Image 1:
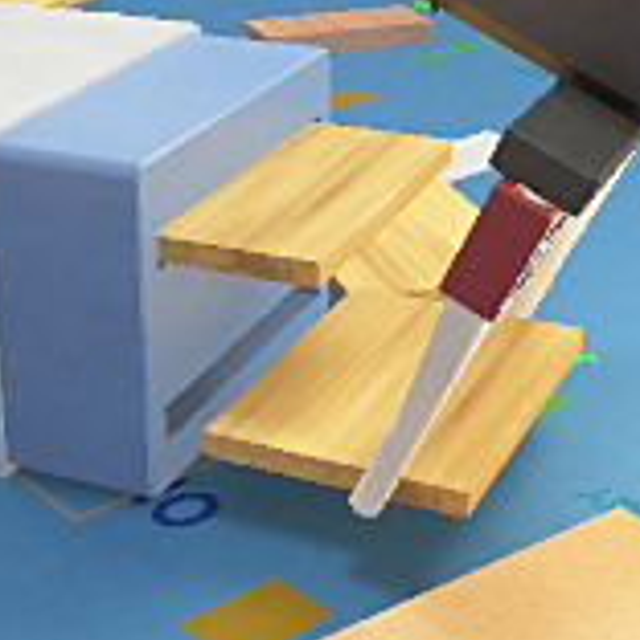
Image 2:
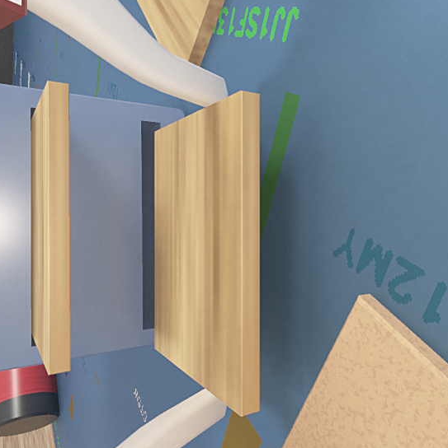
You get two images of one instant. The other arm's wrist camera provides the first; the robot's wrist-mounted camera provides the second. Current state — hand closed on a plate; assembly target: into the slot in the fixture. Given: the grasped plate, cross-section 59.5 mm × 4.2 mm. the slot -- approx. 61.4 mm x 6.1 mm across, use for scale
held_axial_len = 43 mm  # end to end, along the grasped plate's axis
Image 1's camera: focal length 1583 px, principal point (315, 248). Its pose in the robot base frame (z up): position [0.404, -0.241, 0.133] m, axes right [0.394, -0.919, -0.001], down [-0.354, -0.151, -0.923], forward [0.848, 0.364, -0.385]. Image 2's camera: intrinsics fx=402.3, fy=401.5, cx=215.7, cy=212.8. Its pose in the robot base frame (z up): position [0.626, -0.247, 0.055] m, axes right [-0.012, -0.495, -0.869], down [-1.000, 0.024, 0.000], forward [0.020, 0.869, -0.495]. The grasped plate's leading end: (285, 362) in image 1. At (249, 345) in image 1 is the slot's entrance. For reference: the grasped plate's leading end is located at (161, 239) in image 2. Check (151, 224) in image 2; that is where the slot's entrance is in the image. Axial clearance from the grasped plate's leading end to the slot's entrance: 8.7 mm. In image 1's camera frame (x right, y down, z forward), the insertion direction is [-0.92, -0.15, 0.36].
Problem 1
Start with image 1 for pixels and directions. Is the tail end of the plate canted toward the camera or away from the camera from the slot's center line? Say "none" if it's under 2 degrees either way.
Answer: none
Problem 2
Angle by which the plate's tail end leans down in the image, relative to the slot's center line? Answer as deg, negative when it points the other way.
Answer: 1
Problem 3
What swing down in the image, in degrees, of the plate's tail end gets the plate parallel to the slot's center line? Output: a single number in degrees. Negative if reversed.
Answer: -1
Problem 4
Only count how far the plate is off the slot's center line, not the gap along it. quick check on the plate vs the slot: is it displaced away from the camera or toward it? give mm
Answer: toward the camera, 3.9 mm
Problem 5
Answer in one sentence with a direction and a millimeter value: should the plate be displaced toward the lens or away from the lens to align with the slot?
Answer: It should be displaced 3.9 mm away from the lens.
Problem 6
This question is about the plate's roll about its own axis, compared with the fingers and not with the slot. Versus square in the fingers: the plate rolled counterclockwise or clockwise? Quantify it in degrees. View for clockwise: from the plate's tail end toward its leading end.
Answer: 0 degrees
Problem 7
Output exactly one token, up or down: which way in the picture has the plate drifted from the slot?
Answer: down
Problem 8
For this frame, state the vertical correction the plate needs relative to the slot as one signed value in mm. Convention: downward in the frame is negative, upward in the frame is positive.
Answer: +1.7 mm
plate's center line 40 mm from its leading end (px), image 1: (513, 411)
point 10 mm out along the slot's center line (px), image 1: (302, 355)
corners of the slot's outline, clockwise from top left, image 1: (164, 407), (319, 265), (319, 294), (166, 441)
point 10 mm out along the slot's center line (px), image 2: (164, 224)
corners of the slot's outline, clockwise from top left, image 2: (141, 120), (160, 122), (162, 327), (142, 330)
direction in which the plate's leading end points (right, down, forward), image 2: [-0.50, 0.00, 0.87]
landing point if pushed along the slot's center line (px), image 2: (150, 238)
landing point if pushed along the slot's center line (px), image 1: (239, 353)
